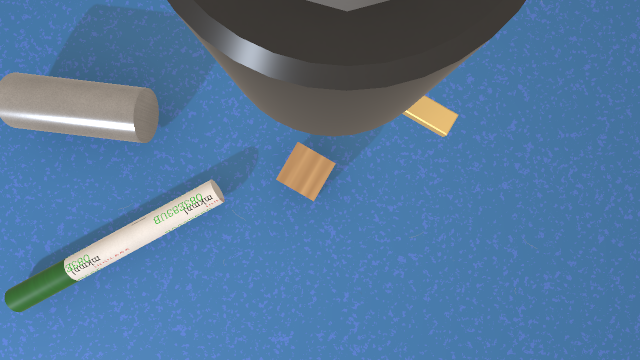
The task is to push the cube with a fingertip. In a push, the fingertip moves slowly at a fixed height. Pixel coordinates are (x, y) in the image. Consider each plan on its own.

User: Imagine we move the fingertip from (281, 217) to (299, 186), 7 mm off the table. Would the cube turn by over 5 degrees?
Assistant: No.

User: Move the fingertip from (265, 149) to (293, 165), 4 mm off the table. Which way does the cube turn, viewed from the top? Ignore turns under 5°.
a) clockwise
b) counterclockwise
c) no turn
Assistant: c

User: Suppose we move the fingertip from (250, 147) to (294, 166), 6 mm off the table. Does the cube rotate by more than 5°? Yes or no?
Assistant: No

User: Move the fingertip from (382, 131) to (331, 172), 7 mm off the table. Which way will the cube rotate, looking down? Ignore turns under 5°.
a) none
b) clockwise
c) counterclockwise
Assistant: b

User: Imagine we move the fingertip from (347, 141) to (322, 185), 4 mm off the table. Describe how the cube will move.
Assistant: It slides, and turns clockwise by about 45° (seen from above).

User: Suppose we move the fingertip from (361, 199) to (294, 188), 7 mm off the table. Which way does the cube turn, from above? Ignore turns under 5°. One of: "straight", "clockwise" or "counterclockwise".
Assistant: clockwise
